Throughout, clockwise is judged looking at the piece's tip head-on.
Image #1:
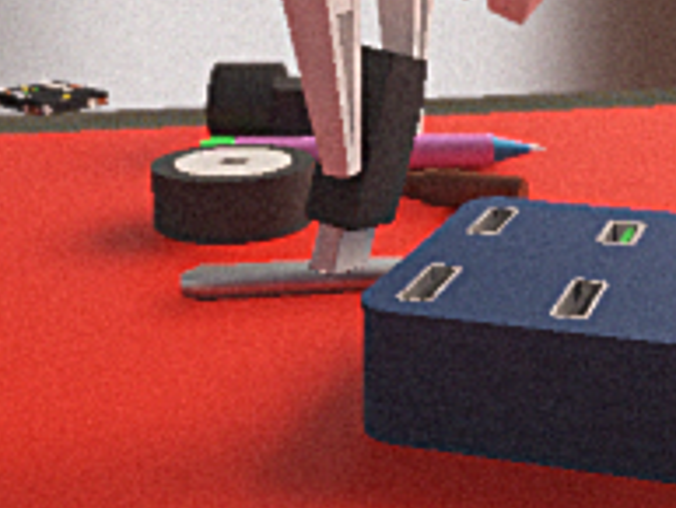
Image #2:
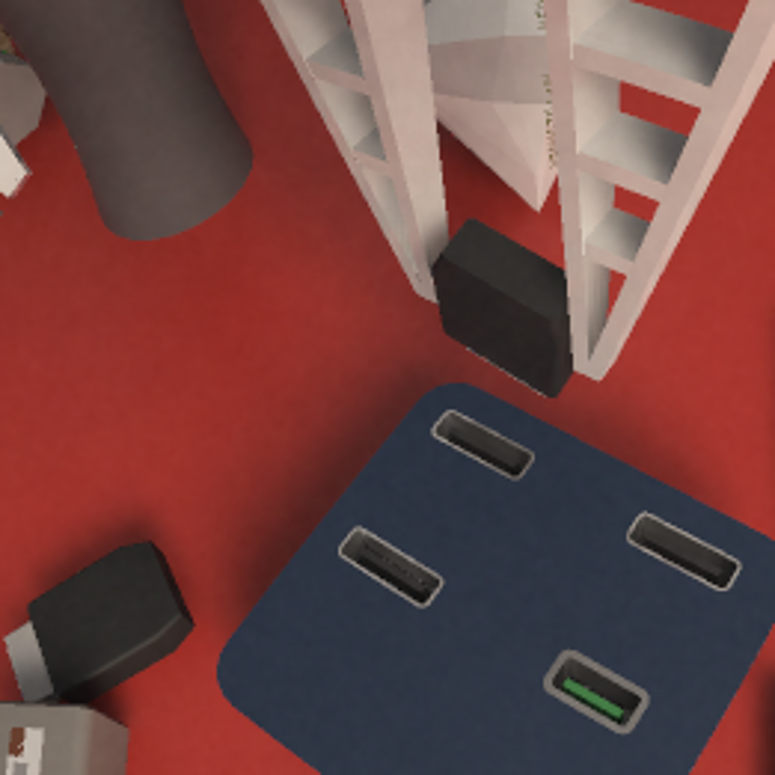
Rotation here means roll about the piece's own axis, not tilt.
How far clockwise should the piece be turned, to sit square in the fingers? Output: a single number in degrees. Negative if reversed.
1.2
